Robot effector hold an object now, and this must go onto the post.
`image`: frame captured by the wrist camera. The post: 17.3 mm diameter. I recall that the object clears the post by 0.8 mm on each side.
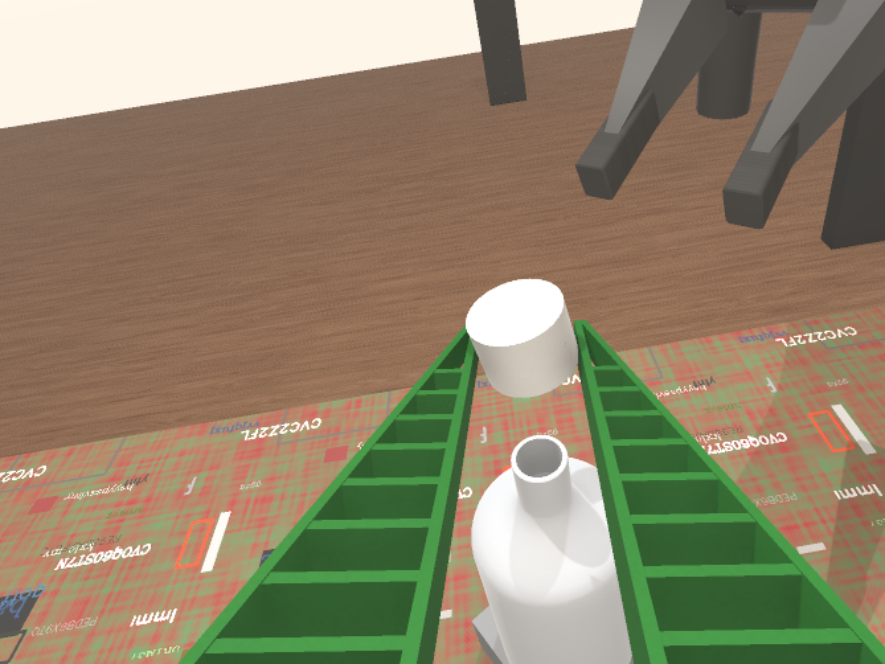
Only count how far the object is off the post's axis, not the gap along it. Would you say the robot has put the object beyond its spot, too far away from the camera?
No

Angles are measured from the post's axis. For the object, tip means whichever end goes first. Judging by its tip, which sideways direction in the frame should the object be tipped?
Left

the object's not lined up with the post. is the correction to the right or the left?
to the left
